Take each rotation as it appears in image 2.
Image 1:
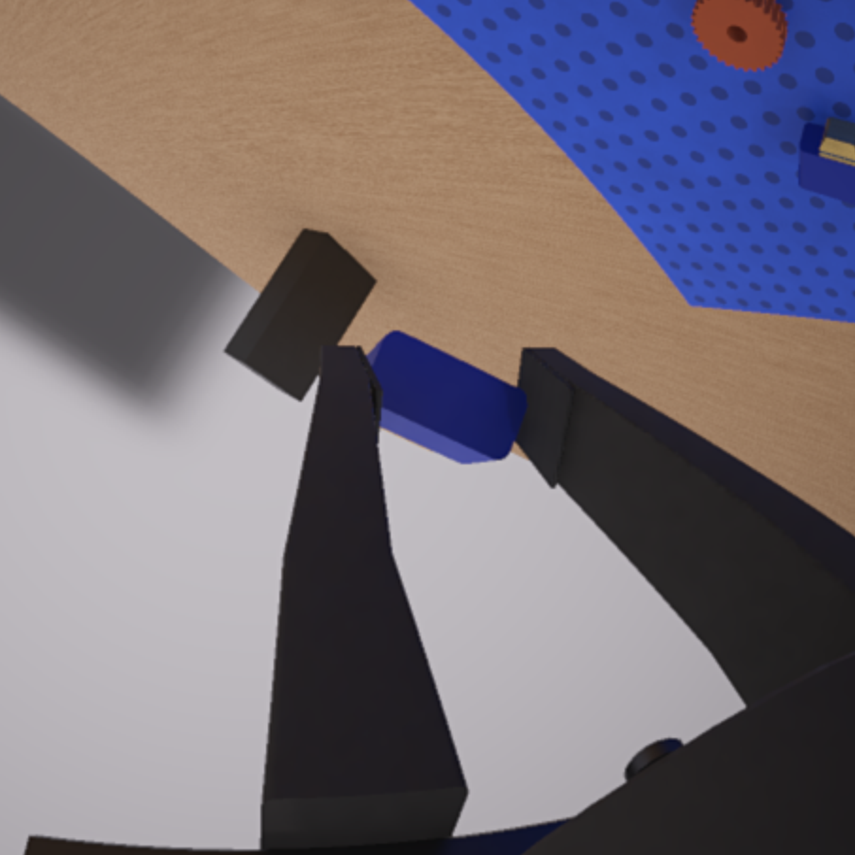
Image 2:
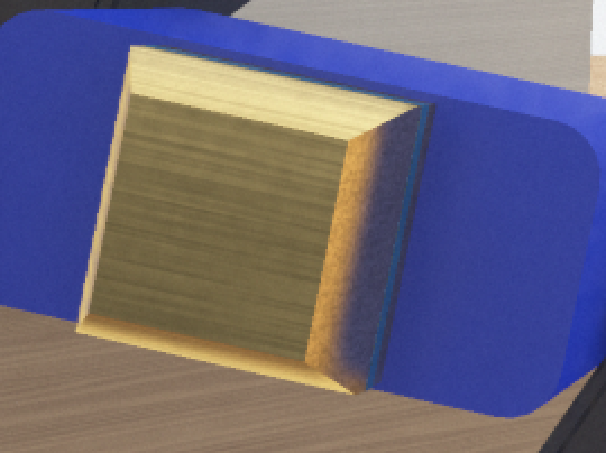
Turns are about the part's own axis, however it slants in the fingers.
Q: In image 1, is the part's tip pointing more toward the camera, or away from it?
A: away
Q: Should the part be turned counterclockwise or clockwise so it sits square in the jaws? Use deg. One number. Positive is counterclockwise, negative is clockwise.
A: -25
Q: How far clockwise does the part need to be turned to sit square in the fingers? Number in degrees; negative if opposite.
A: 25
